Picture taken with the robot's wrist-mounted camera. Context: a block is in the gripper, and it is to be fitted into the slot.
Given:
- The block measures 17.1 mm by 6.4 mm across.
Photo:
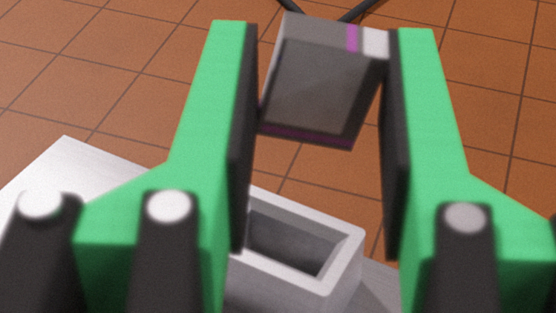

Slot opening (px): (282, 235)
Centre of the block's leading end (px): (304, 129)
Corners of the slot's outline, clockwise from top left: (250, 202), (337, 237), (316, 271), (226, 233)
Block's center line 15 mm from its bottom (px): (324, 71)
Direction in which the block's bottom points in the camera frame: [-0.23, 0.66, 0.72]
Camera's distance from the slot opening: 16.9 cm
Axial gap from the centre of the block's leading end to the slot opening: 32.9 mm
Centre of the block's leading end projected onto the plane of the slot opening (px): (300, 251)
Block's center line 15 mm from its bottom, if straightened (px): (306, 61)
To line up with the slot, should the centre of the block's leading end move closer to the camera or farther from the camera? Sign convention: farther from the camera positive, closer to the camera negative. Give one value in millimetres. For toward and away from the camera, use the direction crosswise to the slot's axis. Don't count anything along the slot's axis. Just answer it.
+4.1
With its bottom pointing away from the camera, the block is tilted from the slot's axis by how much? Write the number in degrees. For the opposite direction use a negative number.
+8.0
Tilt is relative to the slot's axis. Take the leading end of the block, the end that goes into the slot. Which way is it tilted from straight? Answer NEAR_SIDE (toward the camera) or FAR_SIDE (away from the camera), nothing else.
FAR_SIDE
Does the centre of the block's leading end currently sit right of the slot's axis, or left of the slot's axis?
Right
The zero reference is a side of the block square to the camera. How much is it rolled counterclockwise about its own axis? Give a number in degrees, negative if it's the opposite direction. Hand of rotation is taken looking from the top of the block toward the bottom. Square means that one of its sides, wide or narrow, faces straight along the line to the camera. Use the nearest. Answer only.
+11.6
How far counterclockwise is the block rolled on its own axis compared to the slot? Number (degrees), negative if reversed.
+25.3
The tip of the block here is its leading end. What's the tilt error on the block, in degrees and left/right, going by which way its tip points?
11.4° left
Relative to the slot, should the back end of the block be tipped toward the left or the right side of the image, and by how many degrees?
Toward the left side, 11.4 degrees
